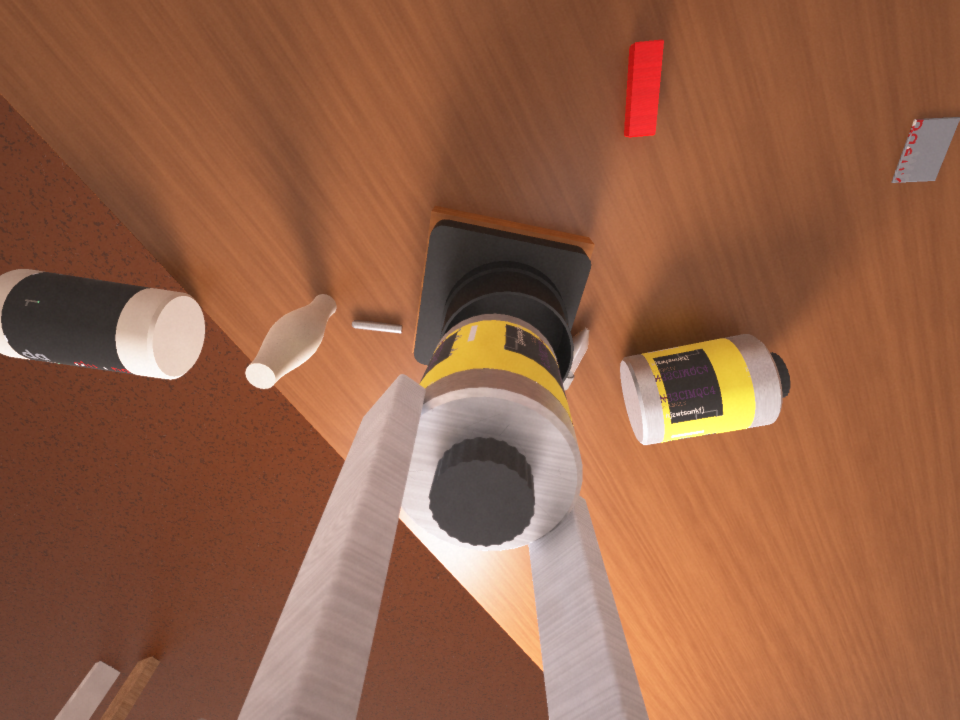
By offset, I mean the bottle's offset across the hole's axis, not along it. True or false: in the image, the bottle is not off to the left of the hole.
False
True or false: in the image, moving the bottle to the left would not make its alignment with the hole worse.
False
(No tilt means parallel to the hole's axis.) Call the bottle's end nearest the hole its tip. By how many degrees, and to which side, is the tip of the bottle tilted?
2° to the right
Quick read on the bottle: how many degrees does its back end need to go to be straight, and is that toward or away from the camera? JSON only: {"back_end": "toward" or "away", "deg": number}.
{"back_end": "away", "deg": 7}
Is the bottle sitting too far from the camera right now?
No
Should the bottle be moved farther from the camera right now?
Yes
